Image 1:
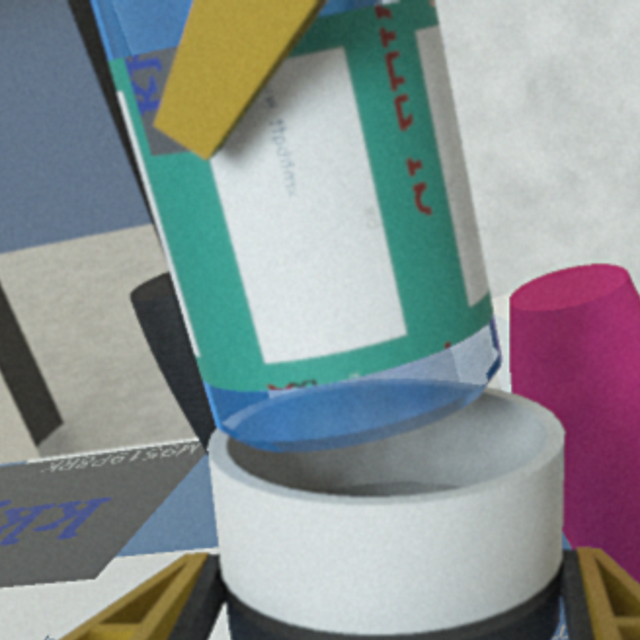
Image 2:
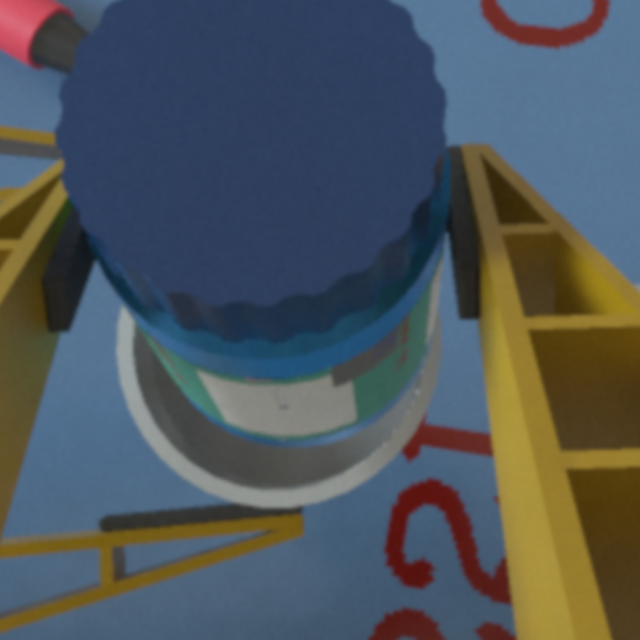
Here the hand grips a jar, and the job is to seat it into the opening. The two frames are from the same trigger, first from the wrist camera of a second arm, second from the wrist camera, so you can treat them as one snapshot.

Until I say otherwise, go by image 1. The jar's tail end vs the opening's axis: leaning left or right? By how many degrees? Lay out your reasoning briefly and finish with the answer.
Leading end at (363, 402)
30 mm back along its center line: (296, 125)
If it were straight, that would be at (348, 120)
The difference has a component of 52.2 px left
At about 9.94 px/mm, that's 52.2 / 9.94 = 5.3 mm
Its tail end leans asin(5.3 / 30) = 10° that way, so its leading end points right
=> Left, 10°
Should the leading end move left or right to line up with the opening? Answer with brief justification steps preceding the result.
Leading end at (363, 402), opening at (388, 433)
Gap along the axis ≈ 2.7 mm
Pushed straight in, it lands at (364, 425)
Its miss has a component of 23.2 px left
Scale that way ≈ 9.01 px/mm
Offset = 23.2 / 9.01 = 2.6 mm
=> Right
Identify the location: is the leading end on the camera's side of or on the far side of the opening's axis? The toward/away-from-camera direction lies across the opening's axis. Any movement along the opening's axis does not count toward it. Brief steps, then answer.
Leading end at (363, 402), opening at (388, 433)
Gap along the axis ≈ 2.7 mm
Pushed straight in, it lands at (364, 425)
Its miss has a component of 9.2 px away from the camera
Scale that way ≈ 3.12 px/mm
Offset = 9.2 / 3.12 = 2.9 mm
=> Far side
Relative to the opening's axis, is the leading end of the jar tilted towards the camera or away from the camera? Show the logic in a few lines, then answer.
If it were straight, the jar would be seen about 71° from end-on
It's seen about 74° from end-on
Its tail end leans 74 - 71 = 3° away from the camera, so its leading end points towards the camera
=> Towards
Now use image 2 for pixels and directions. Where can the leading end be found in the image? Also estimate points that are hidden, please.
(298, 312)
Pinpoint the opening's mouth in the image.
(279, 339)
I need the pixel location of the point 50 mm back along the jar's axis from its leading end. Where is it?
(263, 165)
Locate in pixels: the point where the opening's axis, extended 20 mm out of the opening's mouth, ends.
(263, 329)
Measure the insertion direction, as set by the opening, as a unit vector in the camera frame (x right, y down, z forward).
[-0.01, 0.21, 0.98]
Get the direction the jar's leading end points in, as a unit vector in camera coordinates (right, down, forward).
[-0.01, 0.38, 0.92]
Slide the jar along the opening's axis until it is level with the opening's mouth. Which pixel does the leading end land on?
(300, 313)
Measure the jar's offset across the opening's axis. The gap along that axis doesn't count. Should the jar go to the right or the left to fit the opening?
It should go to the left.
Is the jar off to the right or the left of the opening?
It's off to the right.
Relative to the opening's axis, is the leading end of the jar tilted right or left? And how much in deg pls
0°
